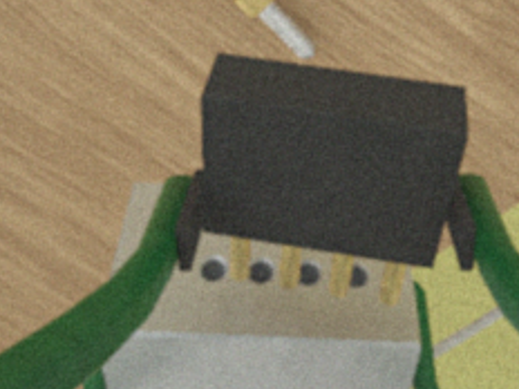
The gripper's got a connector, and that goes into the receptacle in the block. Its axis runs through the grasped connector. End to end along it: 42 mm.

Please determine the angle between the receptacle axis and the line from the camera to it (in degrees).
34°
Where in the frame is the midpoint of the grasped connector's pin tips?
x=313, y=284
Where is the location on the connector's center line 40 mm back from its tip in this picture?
x=335, y=99
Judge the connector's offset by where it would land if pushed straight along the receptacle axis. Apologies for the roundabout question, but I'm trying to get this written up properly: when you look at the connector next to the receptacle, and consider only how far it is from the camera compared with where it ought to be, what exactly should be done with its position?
Move it farther from the camera
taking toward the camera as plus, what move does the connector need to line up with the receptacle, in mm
-4.9 mm
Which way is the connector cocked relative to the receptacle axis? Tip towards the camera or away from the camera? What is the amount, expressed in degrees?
towards, 1°
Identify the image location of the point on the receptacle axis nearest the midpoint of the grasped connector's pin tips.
x=285, y=255
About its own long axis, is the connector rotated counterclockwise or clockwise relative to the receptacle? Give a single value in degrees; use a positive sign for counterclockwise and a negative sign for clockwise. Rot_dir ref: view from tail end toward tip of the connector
-7
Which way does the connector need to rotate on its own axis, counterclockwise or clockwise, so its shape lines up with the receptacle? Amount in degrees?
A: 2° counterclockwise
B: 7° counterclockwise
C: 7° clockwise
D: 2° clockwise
B
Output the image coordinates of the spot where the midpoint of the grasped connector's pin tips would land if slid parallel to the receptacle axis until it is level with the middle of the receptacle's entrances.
x=312, y=300
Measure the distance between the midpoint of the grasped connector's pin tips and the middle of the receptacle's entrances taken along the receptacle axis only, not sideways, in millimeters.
4.5 mm
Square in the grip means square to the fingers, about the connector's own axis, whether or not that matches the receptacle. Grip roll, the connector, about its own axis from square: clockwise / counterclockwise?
clockwise
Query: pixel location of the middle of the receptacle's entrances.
x=284, y=271
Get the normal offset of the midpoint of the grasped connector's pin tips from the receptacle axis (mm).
7.0 mm
